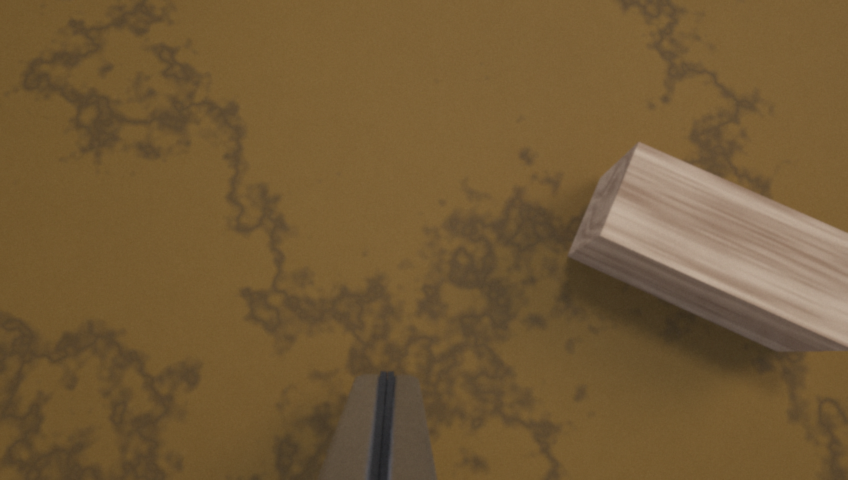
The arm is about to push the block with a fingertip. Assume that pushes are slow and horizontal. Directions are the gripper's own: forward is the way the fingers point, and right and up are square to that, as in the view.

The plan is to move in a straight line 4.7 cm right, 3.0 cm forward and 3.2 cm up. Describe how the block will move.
It slides, and turns clockwise by about 25° (seen from above).
